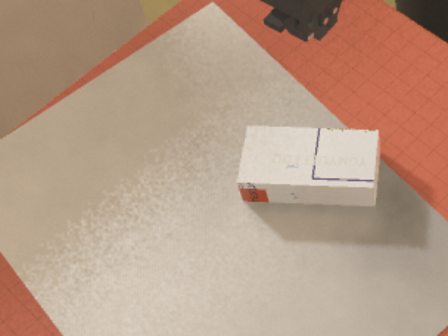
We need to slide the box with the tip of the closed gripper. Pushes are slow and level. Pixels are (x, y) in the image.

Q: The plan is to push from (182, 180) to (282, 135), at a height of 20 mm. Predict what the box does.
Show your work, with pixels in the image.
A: In the image, it goes mostly right.
The center of mass is at (310, 165). Projected to the push's height, it's at (309, 159).
The push's line passes above the center of mass.
Pushing right, above the center of mass, turns it clockwise.
Answer: It slides, and turns clockwise by about 30° (seen from above).
